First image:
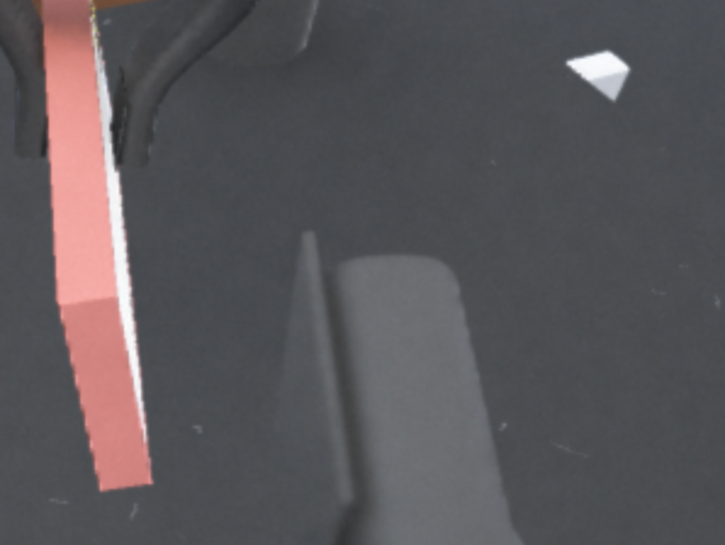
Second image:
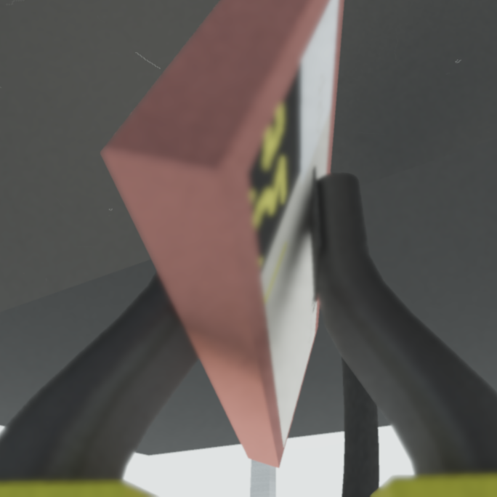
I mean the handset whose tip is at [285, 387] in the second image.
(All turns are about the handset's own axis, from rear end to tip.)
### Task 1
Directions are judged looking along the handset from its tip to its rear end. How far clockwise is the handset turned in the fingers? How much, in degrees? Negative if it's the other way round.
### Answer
-17
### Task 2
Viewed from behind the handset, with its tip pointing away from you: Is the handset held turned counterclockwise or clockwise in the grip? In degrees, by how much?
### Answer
Clockwise, 17°
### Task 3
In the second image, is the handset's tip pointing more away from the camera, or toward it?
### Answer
Away
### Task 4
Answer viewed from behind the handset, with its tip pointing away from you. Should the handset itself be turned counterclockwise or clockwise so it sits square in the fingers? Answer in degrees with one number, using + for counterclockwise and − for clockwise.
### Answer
17
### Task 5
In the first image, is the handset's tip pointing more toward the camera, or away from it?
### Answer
Toward
